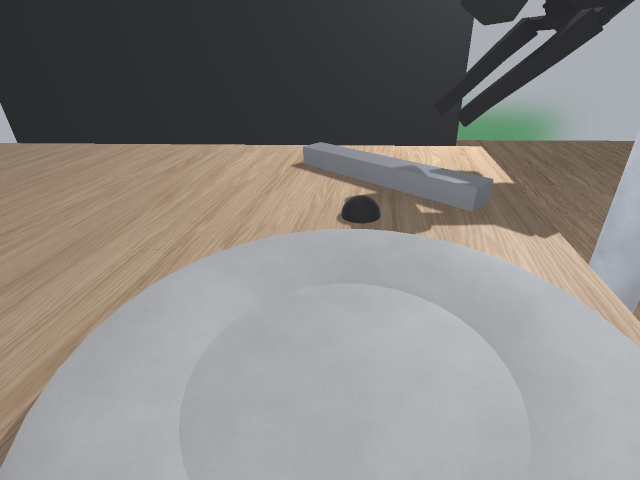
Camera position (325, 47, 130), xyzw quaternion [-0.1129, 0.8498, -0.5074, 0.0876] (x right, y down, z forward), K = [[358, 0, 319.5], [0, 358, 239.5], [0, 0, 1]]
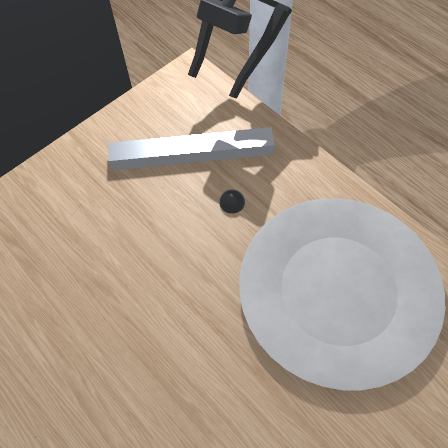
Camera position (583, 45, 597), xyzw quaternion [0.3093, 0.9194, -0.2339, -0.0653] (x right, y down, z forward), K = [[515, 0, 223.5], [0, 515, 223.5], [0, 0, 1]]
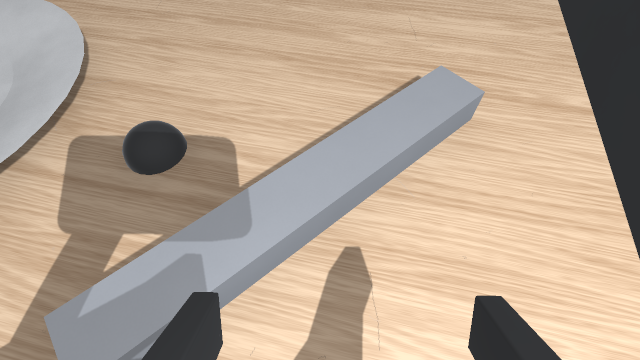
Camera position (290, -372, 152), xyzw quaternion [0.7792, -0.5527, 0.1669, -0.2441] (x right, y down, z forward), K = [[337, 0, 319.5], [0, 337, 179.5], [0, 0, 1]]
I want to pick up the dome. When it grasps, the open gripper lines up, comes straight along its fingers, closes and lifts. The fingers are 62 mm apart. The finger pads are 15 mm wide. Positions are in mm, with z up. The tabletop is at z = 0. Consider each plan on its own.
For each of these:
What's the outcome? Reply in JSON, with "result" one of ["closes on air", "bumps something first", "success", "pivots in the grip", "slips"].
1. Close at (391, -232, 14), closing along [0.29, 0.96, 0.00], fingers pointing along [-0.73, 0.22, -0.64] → {"result": "closes on air"}
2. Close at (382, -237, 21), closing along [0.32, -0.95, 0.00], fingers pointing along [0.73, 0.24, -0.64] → {"result": "slips"}
